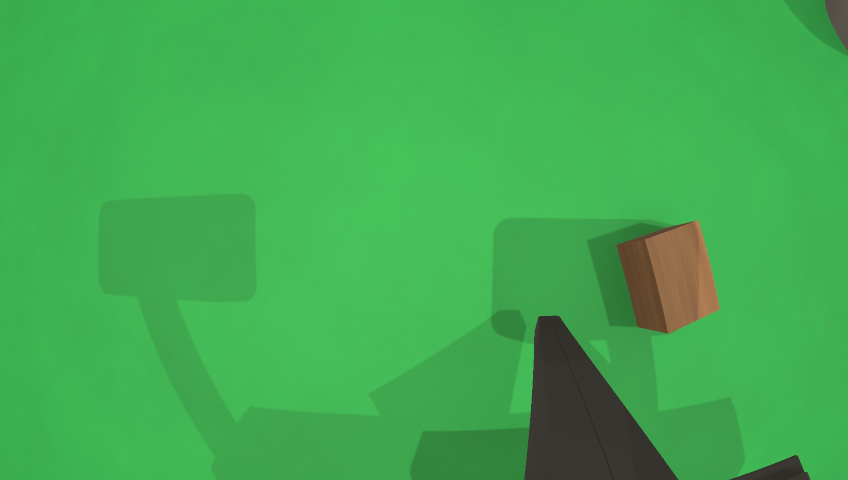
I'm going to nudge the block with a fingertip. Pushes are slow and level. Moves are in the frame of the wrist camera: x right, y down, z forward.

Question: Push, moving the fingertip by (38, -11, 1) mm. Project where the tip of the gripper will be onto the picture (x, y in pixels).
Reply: (655, 281)

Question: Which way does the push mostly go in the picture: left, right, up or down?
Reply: right

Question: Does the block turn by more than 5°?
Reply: No

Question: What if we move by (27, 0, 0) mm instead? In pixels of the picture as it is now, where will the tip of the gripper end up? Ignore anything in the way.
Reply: (627, 317)

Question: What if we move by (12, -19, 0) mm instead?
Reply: (585, 258)

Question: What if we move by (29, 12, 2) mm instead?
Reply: (626, 352)

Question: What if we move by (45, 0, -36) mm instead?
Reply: (742, 335)
